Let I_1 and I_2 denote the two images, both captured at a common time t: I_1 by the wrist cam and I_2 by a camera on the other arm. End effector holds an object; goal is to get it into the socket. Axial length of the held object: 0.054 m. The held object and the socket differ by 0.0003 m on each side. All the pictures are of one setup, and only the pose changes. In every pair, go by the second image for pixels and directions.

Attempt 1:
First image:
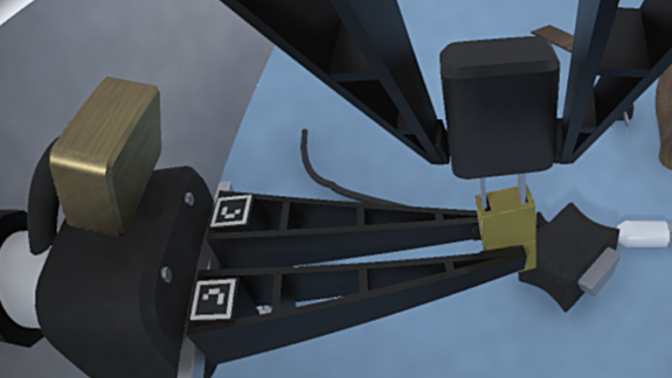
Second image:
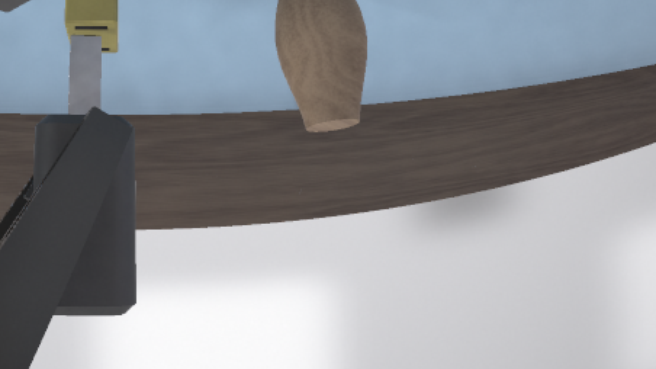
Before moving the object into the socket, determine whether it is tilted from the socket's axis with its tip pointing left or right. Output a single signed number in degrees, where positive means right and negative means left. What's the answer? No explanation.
0

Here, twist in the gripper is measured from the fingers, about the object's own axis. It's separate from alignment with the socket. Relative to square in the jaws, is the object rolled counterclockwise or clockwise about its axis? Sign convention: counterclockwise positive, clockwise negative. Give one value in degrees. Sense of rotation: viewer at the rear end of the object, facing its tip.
10

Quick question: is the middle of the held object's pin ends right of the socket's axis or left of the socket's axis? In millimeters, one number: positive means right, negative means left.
-1.7

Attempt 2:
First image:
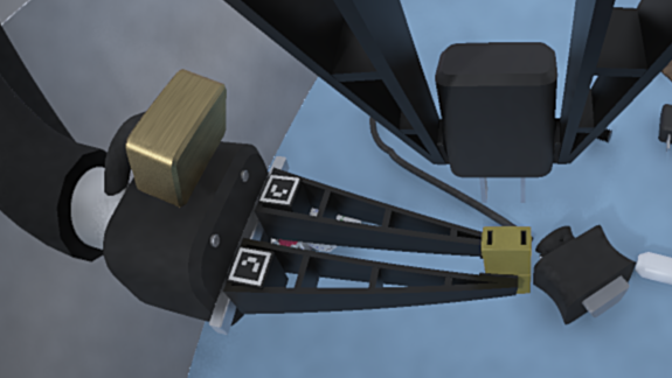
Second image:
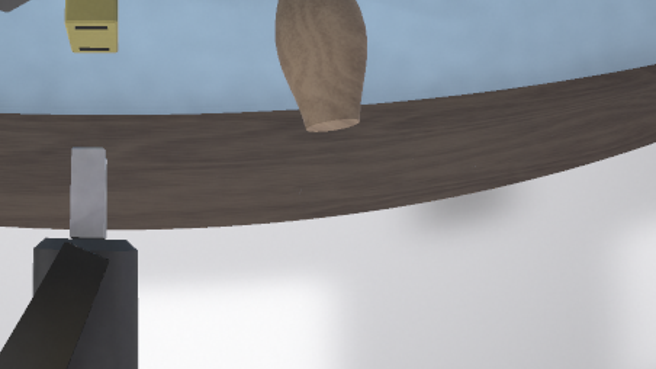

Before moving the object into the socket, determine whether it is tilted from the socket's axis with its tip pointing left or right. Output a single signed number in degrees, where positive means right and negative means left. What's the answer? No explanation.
0

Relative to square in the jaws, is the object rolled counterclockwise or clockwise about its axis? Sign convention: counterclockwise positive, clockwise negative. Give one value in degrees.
0

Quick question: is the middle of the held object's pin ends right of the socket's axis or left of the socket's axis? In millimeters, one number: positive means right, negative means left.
0.0

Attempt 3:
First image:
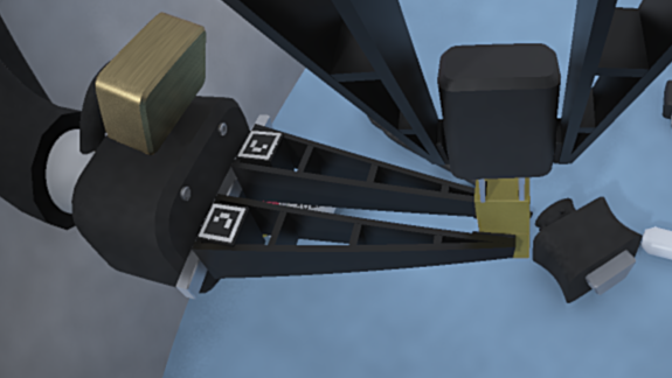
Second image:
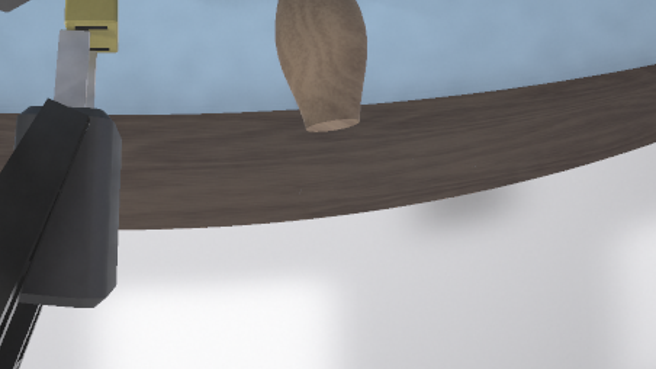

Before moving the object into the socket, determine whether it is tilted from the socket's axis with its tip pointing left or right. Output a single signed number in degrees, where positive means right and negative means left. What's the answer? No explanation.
2

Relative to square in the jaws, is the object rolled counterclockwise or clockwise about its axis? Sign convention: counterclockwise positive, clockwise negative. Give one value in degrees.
3

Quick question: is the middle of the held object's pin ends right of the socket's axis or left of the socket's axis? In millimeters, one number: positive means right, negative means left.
-2.9

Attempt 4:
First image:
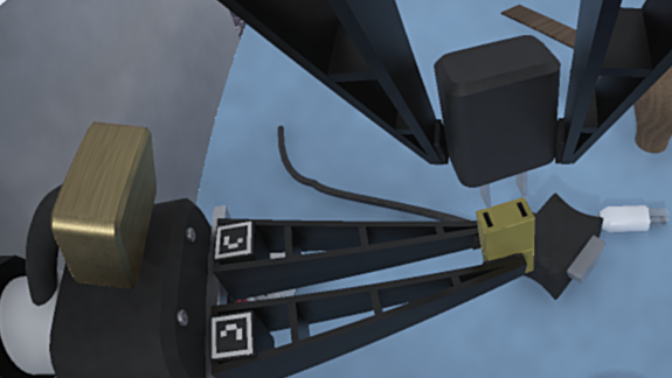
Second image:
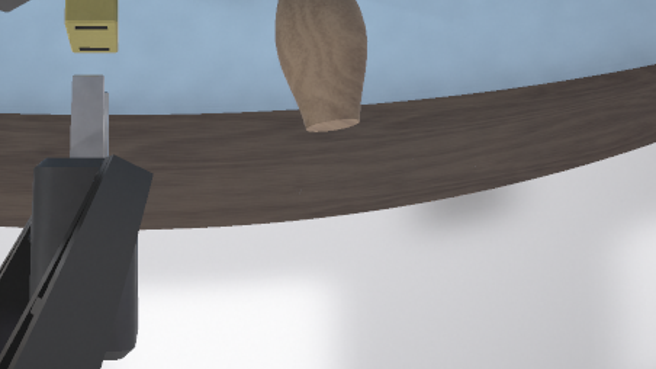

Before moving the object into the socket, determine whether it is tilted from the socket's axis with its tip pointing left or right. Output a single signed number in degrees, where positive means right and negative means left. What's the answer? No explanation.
0

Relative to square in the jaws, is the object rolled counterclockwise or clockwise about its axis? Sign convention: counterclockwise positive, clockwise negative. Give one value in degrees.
23

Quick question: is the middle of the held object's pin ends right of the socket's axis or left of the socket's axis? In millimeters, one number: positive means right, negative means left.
0.0
